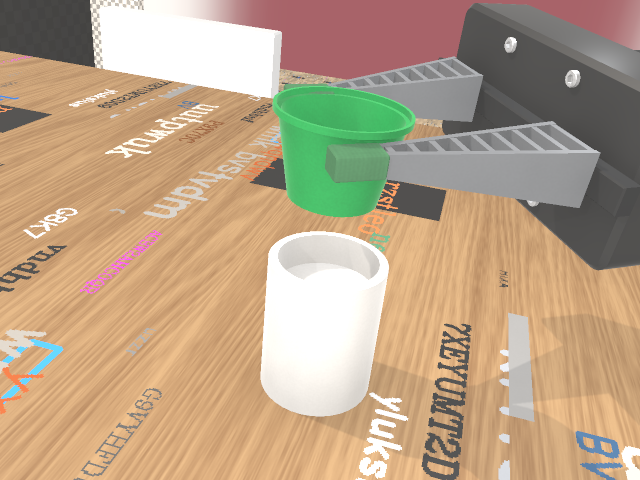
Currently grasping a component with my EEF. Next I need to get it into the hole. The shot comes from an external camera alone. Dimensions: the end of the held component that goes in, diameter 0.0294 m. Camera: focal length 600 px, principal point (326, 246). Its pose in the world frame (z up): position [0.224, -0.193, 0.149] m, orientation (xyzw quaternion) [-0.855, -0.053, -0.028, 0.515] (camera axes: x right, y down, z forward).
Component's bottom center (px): (332, 195)
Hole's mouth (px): (329, 258)
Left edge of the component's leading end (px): (286, 189)
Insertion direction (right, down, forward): [-0.10, 0.88, 0.47]
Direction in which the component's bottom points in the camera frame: [-0.12, 0.86, 0.50]
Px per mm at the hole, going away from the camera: 1.4
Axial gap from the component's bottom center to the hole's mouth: 22 mm
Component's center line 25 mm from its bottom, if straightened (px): (340, 119)
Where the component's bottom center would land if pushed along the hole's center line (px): (325, 255)
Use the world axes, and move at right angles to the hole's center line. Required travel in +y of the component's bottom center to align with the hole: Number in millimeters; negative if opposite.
-2
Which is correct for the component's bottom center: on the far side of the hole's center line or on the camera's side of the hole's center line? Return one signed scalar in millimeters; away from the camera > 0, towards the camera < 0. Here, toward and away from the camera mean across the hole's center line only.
2
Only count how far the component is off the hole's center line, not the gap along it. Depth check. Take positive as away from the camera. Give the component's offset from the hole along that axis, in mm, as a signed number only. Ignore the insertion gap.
+2
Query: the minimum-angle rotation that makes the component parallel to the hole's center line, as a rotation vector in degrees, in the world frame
[-2, -1, 0]
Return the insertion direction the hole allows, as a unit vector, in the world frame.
[0.00, 0.00, -1.00]
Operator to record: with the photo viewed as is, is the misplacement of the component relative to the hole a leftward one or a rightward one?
Leftward
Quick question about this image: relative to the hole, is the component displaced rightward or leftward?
It's displaced leftward.
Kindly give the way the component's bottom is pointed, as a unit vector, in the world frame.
[-0.02, 0.03, -1.00]
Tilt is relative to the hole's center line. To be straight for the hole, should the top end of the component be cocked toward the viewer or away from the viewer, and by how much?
Away from the viewer, 2°
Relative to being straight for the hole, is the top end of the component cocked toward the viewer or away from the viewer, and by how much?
Toward the viewer, 2°
